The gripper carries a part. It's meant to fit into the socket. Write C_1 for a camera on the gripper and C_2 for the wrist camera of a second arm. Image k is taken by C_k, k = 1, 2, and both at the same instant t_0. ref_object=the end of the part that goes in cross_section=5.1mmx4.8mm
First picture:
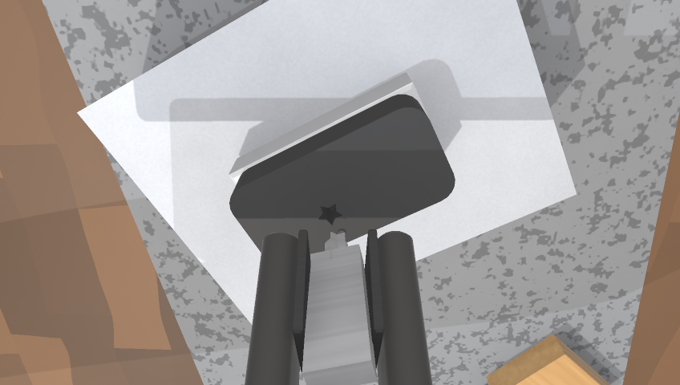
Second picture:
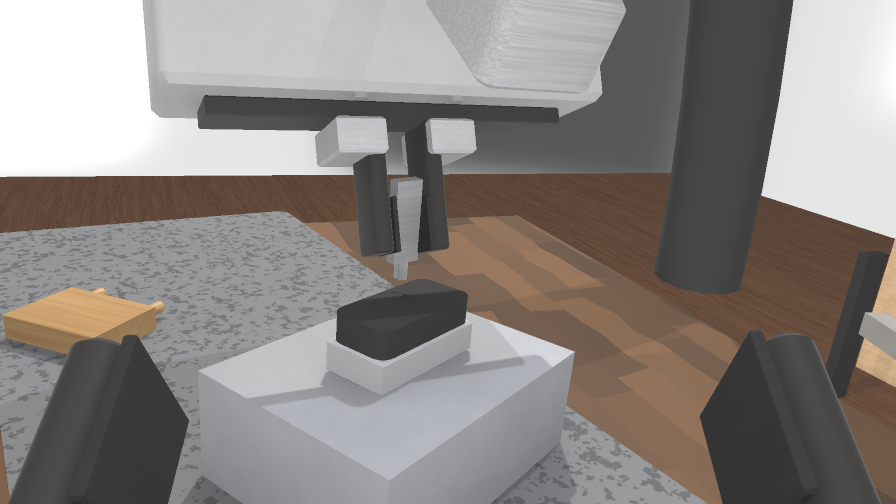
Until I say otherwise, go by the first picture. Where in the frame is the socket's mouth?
x=329, y=214
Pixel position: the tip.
x=336, y=239
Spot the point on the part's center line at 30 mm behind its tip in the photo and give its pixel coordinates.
x=339, y=345
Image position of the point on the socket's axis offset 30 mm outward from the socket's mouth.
x=327, y=305
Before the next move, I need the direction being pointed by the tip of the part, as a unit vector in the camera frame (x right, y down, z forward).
[-0.03, -0.44, 0.90]
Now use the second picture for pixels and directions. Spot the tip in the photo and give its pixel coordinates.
x=400, y=278
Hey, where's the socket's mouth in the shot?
x=407, y=296
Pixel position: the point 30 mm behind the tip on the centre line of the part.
x=405, y=196
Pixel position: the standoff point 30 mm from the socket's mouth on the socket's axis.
x=413, y=215
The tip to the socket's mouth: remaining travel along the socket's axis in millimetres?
5.9 mm
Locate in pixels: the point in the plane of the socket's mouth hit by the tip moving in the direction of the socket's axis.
x=399, y=293
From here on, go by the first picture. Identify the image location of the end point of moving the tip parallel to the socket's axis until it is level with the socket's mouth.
x=336, y=225
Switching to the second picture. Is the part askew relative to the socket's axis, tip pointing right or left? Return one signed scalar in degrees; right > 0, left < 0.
0
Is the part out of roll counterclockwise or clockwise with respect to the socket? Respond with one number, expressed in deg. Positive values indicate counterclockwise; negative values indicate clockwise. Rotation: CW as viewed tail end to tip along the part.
-14
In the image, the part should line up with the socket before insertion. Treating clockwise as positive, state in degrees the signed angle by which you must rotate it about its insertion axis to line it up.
-14°
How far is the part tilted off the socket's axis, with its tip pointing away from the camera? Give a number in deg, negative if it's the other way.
1
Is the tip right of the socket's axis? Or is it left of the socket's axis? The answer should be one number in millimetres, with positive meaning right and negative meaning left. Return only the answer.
-2.6
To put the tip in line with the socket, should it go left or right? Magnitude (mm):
right, 2.6 mm
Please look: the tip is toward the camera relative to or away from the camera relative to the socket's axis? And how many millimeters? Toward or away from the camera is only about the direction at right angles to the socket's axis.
away, 2.1 mm
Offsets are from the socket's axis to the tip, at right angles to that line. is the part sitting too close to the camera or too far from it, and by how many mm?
too far from the camera, 2.1 mm
